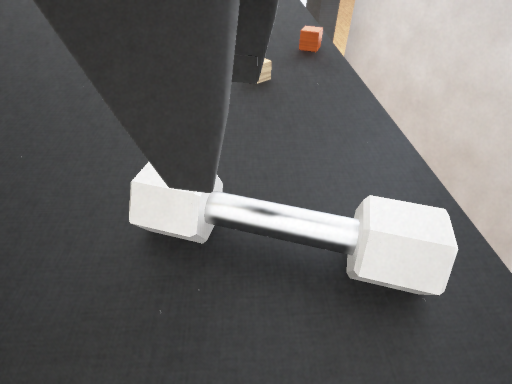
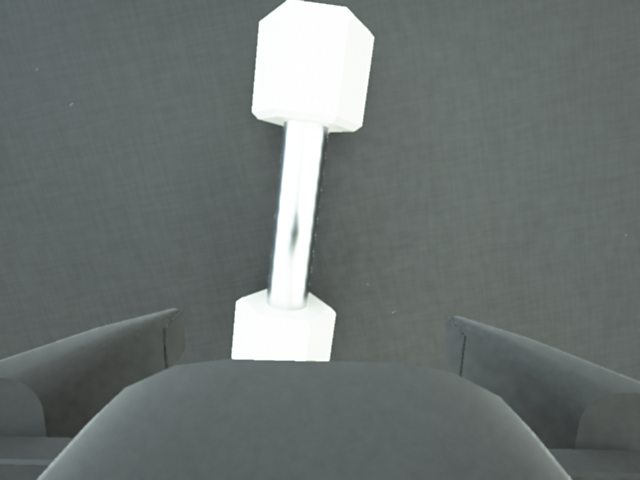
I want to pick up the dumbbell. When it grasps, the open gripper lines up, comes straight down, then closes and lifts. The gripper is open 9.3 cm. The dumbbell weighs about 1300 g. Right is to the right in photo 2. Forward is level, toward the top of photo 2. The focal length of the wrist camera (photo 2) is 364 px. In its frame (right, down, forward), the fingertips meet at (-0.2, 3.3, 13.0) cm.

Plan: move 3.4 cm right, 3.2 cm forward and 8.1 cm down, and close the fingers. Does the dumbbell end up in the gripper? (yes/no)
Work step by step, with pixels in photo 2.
Open fingertips: (294, 213) and (460, 218)
Their height above the table: 2.4 cm
Way in: a finger hits the dumbbell at (291, 230).
Answer: no
